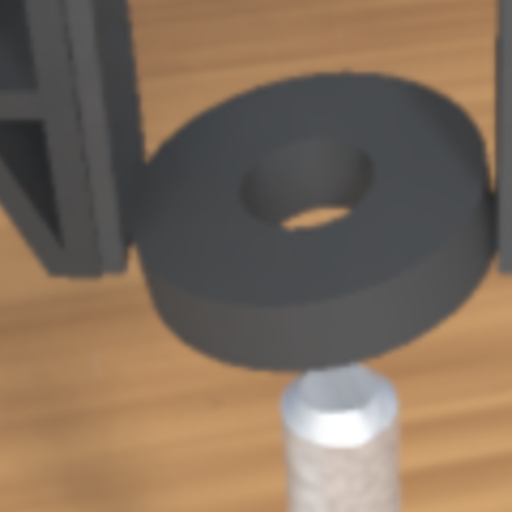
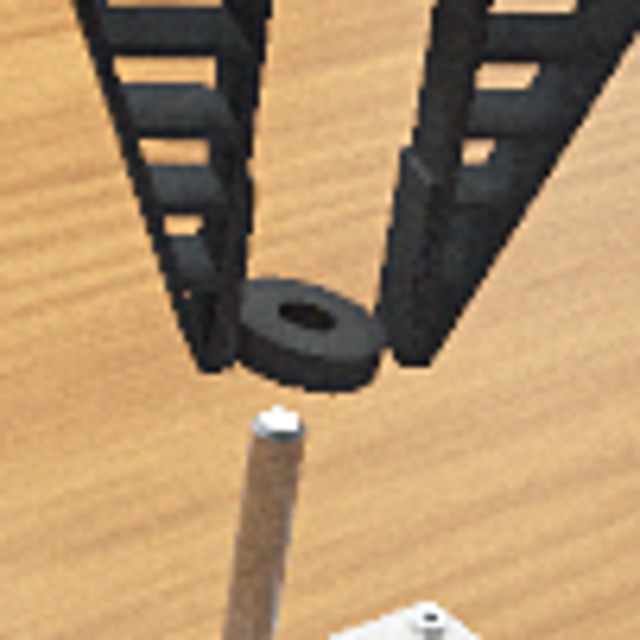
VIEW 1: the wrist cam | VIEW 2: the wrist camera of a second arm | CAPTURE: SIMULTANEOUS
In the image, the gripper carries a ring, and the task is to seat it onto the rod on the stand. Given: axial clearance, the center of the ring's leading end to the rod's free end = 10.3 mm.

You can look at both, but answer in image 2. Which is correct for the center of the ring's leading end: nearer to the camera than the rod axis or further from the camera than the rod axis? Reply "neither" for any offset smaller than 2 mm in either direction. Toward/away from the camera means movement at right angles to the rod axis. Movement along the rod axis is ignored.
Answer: neither

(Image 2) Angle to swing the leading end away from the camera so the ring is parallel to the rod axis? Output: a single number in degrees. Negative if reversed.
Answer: 4

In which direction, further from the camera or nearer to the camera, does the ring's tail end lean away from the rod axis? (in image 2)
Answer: Further
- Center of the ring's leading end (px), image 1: [324, 251]
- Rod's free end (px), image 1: [338, 388]
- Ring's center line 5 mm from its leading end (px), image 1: [307, 186]
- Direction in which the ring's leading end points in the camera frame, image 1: [0.14, 0.73, 0.66]
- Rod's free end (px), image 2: [280, 419]
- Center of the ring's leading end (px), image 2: [296, 353]
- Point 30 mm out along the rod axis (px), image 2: [311, 208]
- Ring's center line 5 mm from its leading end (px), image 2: [307, 318]
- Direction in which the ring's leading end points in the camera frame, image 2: [-0.26, 0.86, 0.43]
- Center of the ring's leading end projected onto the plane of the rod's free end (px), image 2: [286, 422]
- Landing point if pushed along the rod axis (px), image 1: [330, 378]
